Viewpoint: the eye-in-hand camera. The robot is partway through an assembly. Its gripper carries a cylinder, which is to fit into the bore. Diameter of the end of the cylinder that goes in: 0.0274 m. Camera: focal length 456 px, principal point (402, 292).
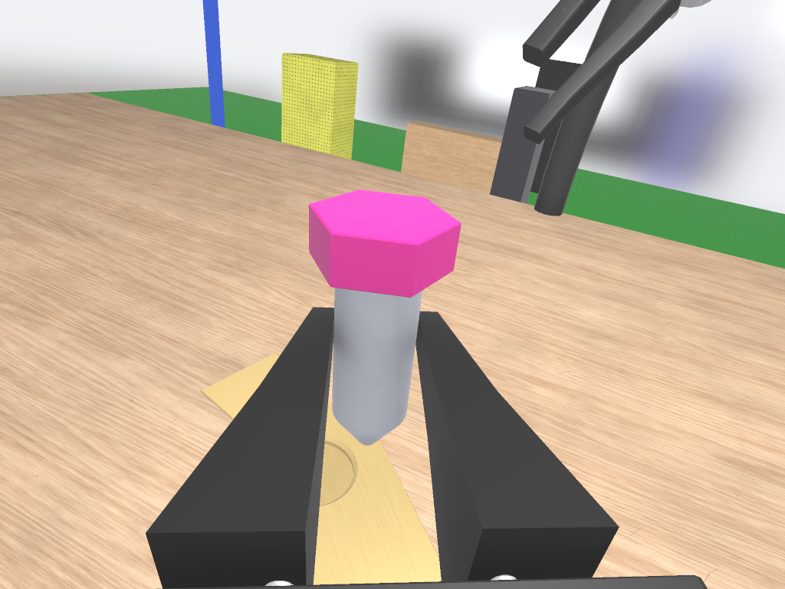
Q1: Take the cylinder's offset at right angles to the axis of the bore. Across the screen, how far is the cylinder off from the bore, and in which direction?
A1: 19.9 mm to the right
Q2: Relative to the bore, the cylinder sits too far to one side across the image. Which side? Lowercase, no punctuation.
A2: right
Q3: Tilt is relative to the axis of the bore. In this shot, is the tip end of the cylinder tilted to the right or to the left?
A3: It's tilted to the right.
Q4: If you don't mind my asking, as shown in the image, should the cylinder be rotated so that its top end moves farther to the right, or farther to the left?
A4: Its top end should move 2° farther to the right.
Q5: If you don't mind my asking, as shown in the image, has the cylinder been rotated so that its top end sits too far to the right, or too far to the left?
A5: Its top end sits 2° too far to the left.
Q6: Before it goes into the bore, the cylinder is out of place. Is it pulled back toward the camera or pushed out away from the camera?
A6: Pulled back
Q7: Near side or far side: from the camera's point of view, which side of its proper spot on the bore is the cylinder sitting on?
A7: Near side
